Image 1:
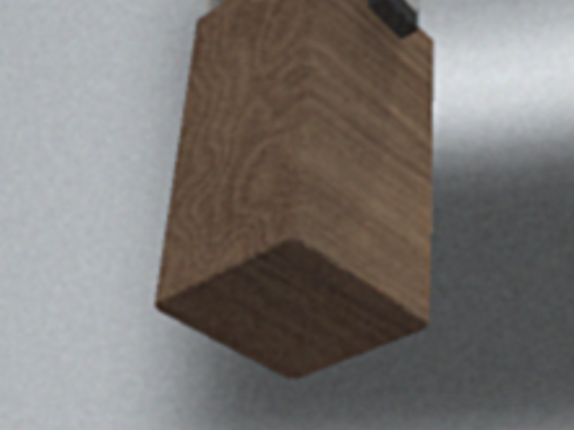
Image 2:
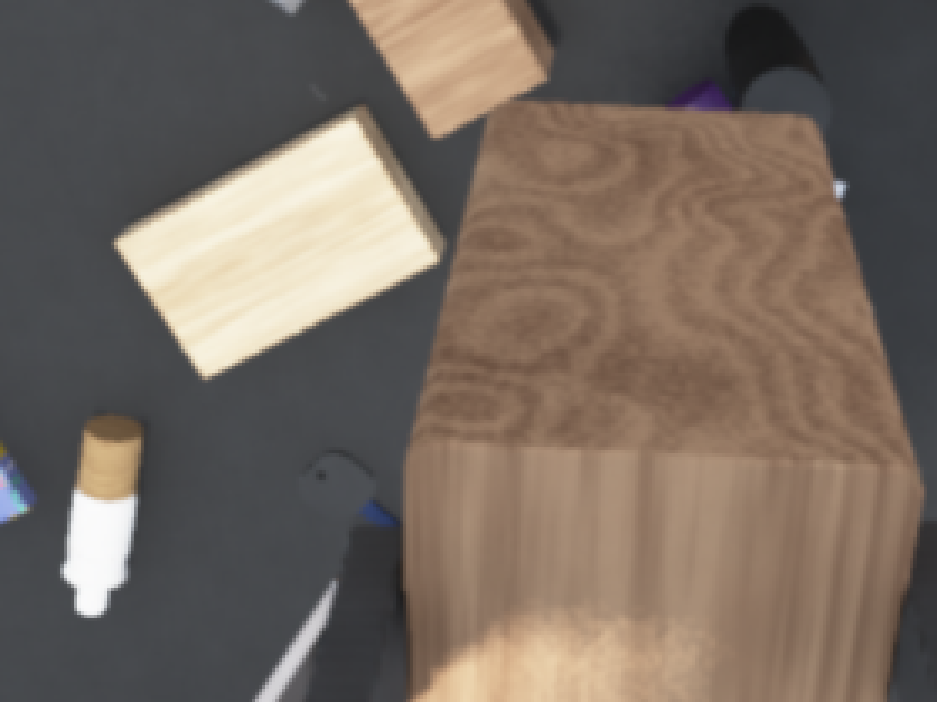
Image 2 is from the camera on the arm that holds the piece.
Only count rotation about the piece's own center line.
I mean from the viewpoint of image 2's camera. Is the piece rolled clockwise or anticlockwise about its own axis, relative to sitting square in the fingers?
clockwise
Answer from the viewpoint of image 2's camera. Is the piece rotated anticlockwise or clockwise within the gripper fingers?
clockwise
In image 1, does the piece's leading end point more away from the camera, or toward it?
toward
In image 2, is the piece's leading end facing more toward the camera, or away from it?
away
